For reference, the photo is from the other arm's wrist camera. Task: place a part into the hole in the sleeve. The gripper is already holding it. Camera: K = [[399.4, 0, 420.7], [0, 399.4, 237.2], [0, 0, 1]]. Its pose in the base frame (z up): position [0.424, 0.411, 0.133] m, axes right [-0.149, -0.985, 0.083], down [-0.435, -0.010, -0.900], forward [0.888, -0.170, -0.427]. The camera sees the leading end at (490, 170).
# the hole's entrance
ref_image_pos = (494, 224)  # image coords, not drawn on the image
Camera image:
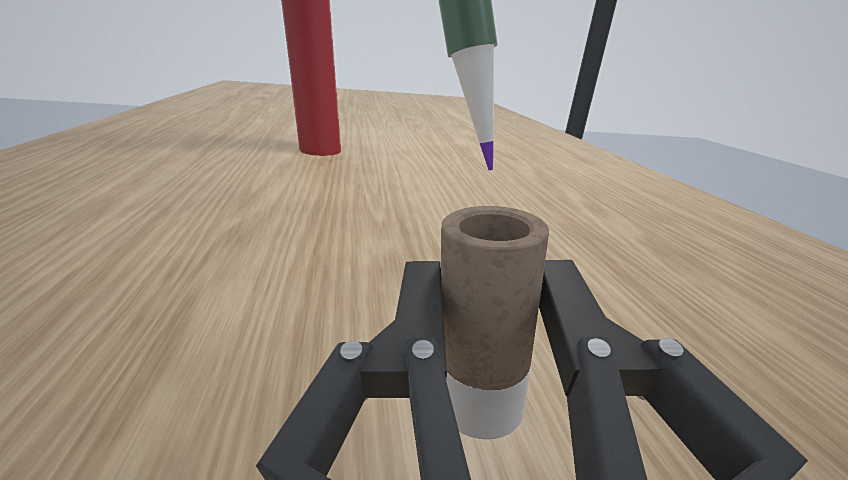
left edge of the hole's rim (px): (459, 222)
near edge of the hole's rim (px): (493, 239)
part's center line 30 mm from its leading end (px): (471, 47)
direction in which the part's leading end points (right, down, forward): [0.19, 0.95, 0.25]
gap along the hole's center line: 12 mm
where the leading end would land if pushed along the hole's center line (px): (488, 212)
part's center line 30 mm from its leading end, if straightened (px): (499, 41)

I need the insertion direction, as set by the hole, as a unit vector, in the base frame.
[-0.01, -0.09, -1.00]

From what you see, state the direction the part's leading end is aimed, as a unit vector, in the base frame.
[-0.22, -0.24, -0.94]

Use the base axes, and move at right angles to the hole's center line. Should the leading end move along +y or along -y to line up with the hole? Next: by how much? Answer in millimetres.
+y, 1 mm

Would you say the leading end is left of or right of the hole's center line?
left

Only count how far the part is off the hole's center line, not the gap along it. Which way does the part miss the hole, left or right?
left

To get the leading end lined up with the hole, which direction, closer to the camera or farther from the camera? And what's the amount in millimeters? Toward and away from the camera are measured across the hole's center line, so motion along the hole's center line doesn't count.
closer, 8 mm

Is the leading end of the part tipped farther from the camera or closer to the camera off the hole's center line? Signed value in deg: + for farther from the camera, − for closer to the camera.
-9

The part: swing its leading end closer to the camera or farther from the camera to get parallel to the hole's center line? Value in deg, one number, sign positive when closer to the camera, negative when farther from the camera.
-9

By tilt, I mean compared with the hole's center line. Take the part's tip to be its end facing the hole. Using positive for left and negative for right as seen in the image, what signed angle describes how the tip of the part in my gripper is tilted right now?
-12°

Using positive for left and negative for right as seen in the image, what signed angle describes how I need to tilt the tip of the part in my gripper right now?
12°
